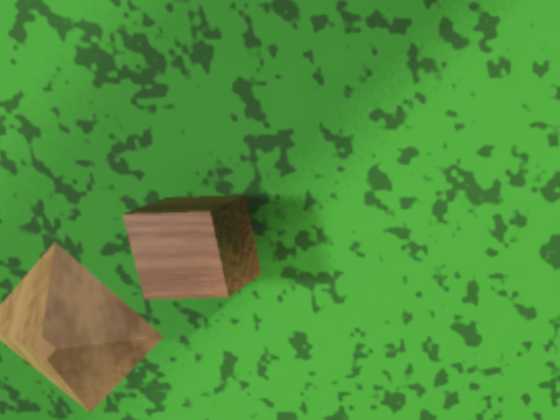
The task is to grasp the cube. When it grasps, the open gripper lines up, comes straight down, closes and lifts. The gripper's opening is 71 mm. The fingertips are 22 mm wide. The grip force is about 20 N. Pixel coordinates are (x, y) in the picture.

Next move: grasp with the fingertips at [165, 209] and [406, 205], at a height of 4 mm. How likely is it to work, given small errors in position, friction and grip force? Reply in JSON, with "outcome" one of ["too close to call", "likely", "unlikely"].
{"outcome": "too close to call"}
